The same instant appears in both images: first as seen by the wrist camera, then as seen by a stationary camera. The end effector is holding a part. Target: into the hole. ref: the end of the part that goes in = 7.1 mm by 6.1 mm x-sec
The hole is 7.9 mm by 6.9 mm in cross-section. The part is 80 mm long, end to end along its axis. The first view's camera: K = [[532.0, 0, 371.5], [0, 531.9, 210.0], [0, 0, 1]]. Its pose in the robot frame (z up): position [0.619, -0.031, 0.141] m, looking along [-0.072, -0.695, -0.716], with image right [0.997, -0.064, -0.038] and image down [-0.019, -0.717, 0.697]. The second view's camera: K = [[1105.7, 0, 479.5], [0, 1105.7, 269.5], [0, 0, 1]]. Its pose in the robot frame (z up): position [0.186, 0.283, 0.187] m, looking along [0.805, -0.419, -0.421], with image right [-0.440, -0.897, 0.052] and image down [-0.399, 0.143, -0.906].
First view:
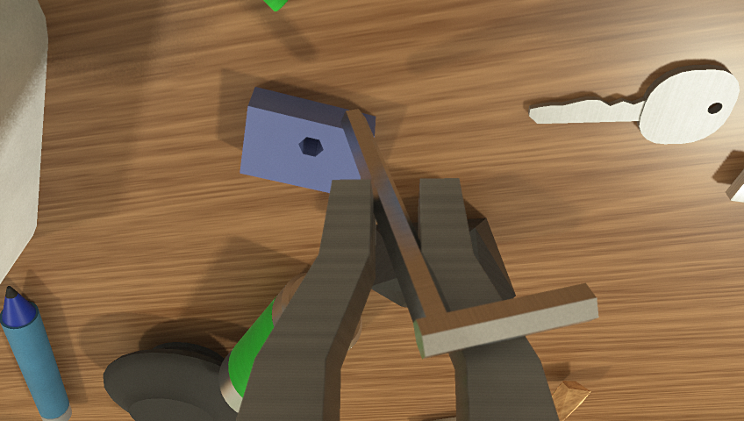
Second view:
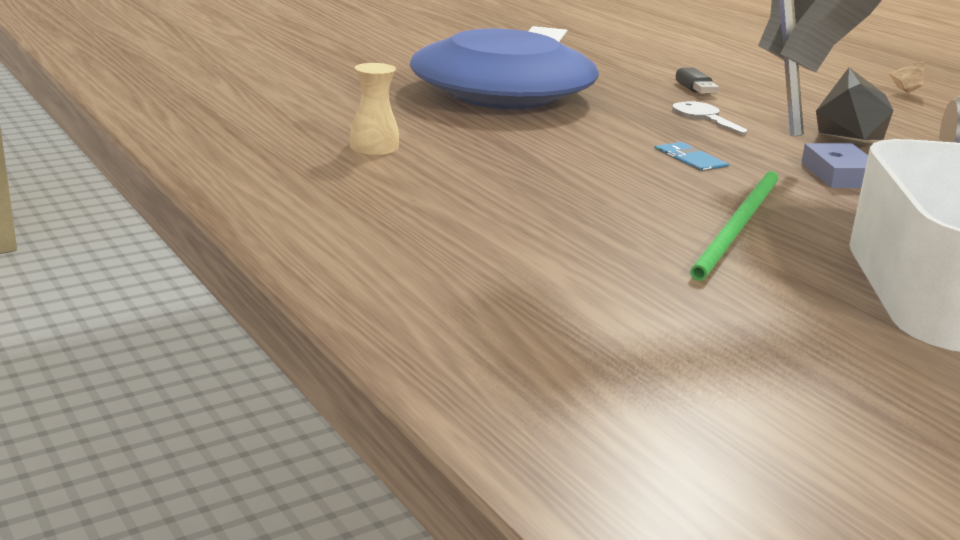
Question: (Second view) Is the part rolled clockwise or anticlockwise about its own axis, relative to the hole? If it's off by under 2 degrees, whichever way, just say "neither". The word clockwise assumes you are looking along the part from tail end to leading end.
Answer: Anticlockwise
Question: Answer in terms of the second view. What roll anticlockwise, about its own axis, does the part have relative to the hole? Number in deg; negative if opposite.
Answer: 18
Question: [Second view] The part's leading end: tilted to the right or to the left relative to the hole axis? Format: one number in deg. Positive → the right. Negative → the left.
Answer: 14
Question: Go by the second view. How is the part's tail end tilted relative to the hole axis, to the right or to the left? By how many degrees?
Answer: 14 degrees left
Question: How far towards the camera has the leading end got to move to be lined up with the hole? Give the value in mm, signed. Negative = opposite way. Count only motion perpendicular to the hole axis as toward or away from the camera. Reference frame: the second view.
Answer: 0.2
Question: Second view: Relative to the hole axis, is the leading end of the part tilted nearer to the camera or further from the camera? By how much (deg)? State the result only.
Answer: 7 degrees nearer
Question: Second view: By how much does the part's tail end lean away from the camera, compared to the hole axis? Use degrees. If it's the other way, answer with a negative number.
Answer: 7
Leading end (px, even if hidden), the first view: (352, 118)
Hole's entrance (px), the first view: (311, 147)
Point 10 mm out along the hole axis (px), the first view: (306, 167)
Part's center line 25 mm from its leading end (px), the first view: (372, 167)
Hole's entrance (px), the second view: (835, 154)
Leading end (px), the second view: (797, 135)
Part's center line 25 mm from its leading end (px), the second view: (793, 87)
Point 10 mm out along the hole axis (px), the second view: (839, 136)
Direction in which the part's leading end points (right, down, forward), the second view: [0.14, 0.96, 0.23]
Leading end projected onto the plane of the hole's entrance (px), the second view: (794, 148)
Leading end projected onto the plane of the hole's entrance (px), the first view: (354, 104)
